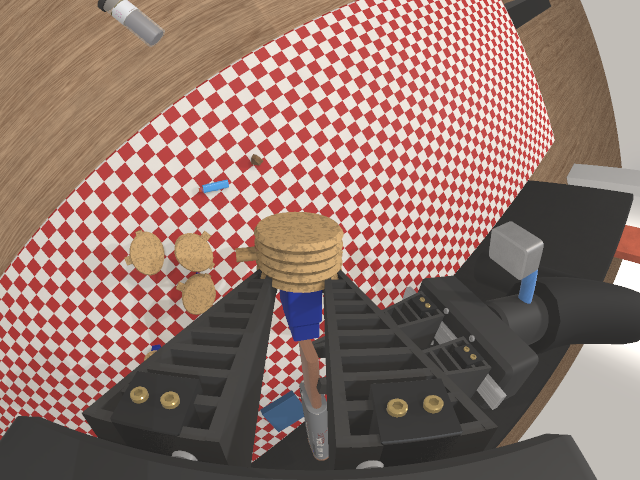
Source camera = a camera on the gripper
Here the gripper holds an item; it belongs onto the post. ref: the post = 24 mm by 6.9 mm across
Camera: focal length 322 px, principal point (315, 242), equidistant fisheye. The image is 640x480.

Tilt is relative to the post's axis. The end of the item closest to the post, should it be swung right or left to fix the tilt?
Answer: It should be swung right.

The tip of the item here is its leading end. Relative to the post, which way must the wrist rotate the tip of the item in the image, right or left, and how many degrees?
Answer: Right, 4 degrees
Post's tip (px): (307, 347)
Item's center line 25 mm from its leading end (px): (299, 281)

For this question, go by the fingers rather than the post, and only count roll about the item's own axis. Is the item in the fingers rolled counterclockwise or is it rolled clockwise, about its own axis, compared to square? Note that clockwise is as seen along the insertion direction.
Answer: Counterclockwise

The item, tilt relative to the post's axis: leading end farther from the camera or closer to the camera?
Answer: Closer

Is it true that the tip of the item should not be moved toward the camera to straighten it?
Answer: Yes
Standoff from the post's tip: 23.3 mm
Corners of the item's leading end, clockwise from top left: (282, 309), (305, 306), (319, 337), (294, 342)
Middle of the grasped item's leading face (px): (300, 322)

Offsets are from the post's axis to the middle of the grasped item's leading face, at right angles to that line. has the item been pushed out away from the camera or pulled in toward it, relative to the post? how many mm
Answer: pulled in toward the camera, 2.2 mm

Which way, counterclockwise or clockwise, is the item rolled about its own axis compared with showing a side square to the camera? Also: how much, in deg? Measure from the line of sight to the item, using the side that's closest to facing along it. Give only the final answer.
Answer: 12 degrees counterclockwise
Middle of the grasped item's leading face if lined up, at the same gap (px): (305, 319)
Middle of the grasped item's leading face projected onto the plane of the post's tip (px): (303, 351)
